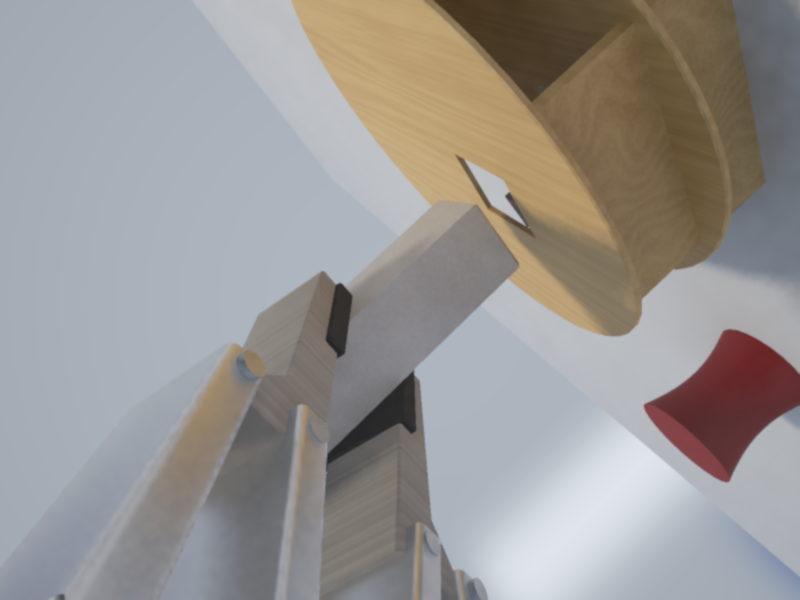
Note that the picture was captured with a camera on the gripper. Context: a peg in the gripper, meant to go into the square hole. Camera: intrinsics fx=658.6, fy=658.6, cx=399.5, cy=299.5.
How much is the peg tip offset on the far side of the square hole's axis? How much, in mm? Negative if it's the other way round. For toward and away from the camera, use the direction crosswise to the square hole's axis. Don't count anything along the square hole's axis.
0.5
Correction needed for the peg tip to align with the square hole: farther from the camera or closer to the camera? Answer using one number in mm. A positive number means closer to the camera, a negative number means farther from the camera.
0.5
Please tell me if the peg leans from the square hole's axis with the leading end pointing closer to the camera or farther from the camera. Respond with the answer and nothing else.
Farther
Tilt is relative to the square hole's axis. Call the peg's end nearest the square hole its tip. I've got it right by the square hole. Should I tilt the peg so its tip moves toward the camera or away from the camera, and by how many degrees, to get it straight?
Tip toward the camera, 6°
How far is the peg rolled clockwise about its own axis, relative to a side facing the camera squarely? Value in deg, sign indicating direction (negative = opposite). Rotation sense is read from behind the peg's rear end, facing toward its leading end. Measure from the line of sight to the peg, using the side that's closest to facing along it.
23
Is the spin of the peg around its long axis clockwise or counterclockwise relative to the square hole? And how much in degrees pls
Counterclockwise, 18°
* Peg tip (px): (479,230)
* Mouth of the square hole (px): (494,195)
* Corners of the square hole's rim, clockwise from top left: (454,153), (503,180), (536,238), (487,209)
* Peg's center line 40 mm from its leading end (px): (360,343)
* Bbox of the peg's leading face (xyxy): [443, 200, 518, 262]
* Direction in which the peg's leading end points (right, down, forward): [0.72, -0.68, 0.15]
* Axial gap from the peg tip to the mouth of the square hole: 8.4 mm
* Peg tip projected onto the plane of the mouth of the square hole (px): (504,207)
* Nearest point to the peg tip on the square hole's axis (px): (469,218)
